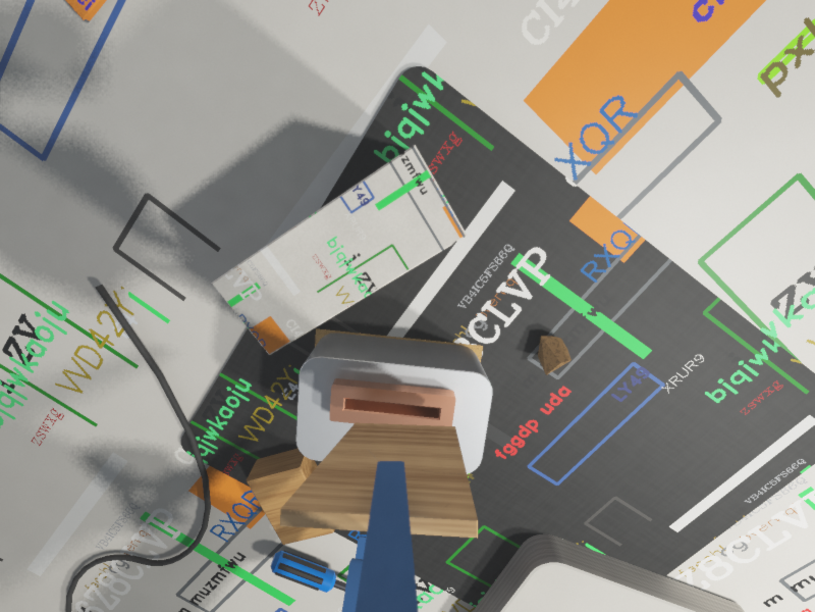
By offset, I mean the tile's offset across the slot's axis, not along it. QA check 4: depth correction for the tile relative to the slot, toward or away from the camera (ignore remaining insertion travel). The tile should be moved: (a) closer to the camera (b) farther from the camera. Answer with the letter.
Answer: a
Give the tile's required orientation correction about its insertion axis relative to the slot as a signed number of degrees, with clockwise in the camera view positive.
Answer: 6°
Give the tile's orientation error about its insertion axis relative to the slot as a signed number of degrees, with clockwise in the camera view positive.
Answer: -6°
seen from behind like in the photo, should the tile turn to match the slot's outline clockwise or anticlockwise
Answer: clockwise
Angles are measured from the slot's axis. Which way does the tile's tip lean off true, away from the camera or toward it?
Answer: Away
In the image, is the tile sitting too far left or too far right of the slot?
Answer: Right
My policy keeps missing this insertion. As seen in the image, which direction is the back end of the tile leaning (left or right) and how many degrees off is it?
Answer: Left, 4 degrees
